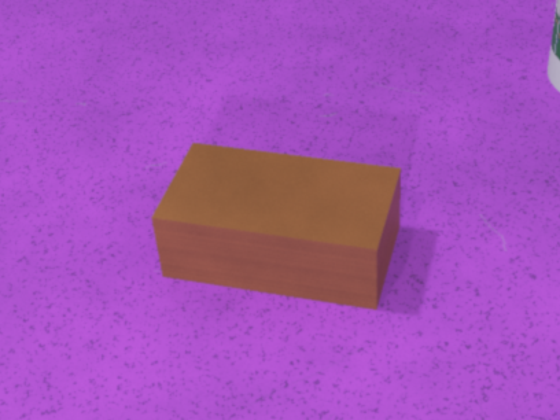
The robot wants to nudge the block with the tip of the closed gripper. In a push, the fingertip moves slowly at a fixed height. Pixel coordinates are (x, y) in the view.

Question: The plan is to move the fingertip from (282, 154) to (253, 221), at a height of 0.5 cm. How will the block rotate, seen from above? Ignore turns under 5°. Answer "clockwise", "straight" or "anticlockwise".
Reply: anticlockwise
